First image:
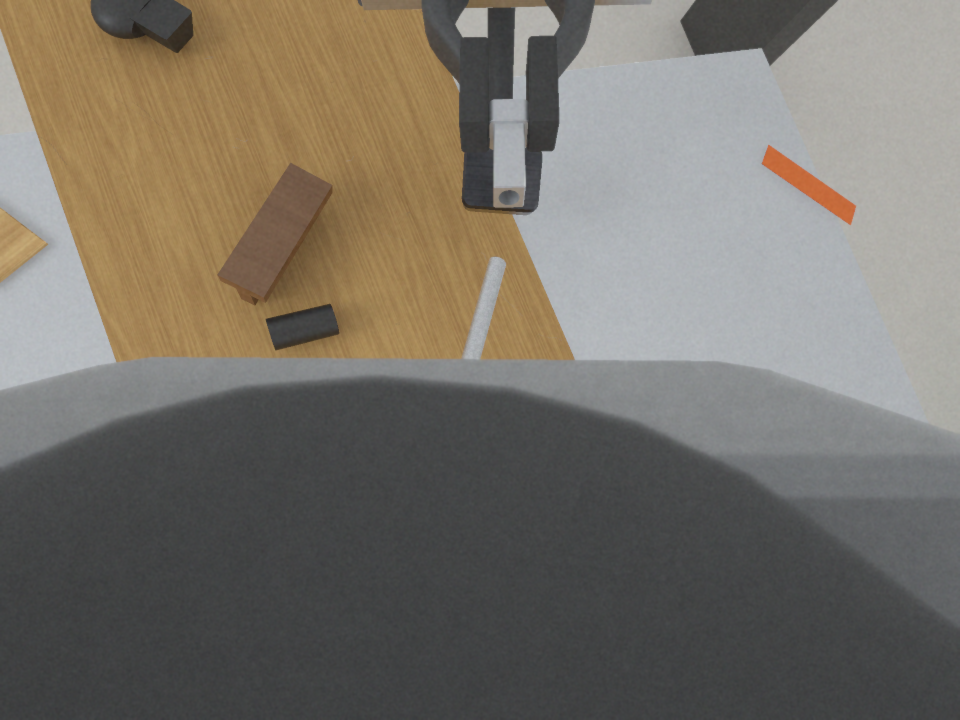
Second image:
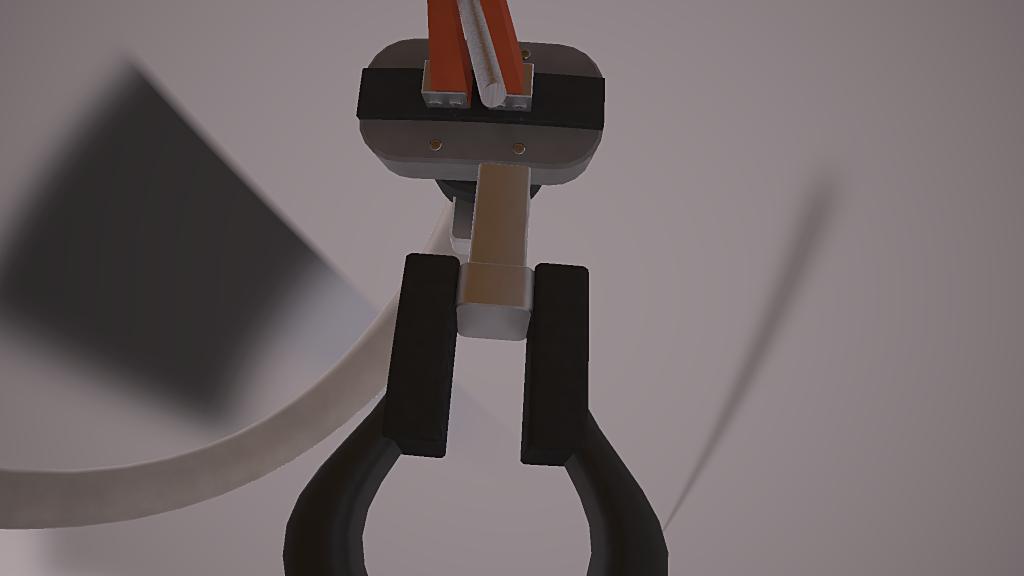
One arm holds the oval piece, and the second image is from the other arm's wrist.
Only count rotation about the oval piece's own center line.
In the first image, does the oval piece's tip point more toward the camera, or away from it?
Away

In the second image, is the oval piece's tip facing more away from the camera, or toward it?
Toward

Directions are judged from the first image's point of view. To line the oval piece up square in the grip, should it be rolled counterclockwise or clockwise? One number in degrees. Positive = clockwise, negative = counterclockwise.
4
